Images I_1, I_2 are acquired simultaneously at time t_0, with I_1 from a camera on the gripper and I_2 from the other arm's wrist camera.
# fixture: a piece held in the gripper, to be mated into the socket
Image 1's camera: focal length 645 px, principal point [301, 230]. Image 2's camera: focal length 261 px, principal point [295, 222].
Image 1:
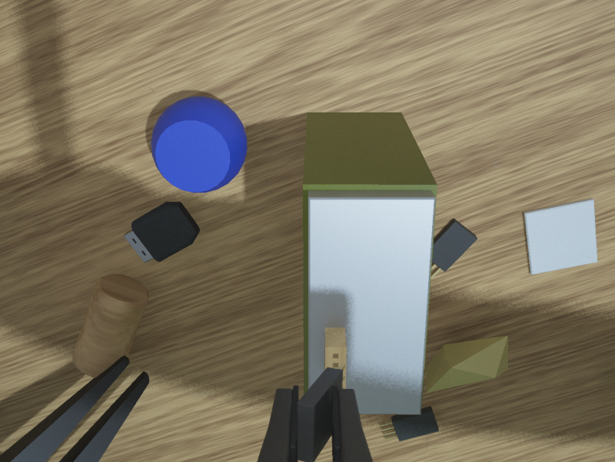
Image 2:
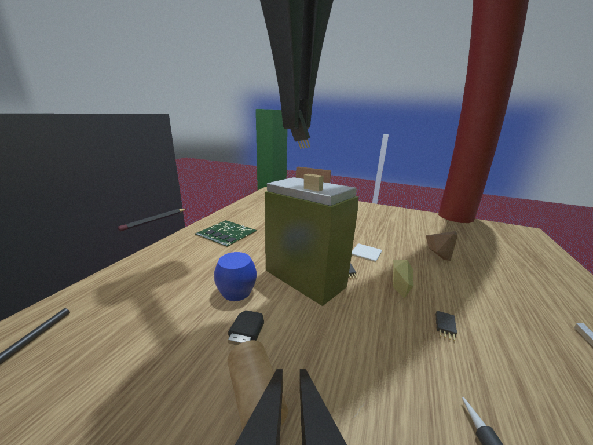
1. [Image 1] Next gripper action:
Tilt the piece's tail end 19° right and 11° away from the camera, pivoting on its leading end. Shift the piece 1.9 mm left and 10.4 mm away from the camera. Then push it straight in.
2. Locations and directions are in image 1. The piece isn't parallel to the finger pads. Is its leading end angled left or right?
right
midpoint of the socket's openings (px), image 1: [335, 370]
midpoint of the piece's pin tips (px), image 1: [342, 382]
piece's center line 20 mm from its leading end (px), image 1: [319, 413]
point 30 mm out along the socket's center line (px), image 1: [338, 429]
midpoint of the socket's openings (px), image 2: [313, 175]
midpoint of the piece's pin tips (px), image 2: [305, 148]
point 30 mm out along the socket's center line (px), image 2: [313, 140]
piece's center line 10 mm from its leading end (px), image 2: [301, 137]
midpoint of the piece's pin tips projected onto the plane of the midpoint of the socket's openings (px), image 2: [305, 173]
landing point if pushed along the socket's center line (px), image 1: [339, 342]
